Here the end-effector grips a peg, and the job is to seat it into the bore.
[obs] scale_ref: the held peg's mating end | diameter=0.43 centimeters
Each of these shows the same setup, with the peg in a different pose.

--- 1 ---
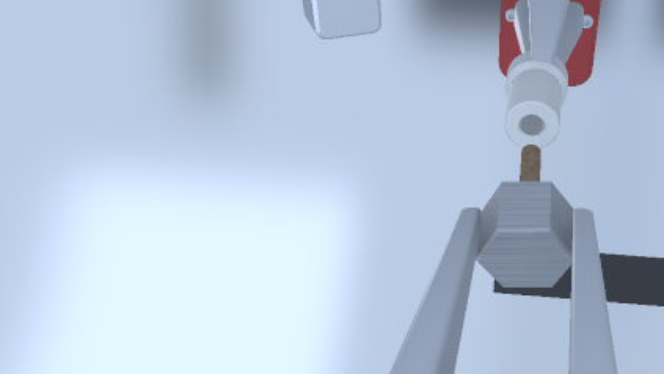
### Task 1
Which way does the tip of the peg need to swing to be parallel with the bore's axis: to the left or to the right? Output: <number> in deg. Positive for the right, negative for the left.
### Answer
2.3
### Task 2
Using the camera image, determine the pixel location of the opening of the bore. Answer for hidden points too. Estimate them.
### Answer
(531, 126)

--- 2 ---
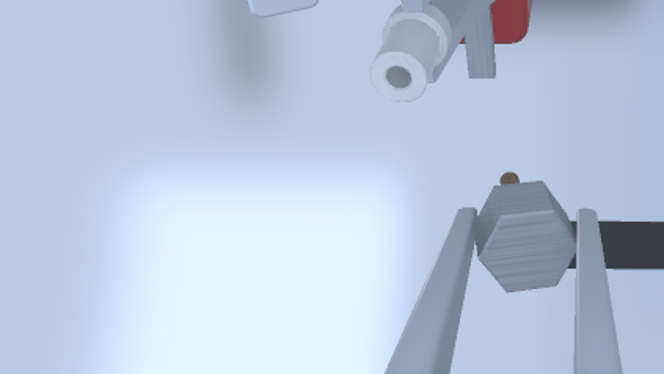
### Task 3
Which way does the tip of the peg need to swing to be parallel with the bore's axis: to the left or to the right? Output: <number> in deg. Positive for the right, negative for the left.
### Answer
8.0
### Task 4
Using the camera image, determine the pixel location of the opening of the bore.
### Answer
(398, 78)
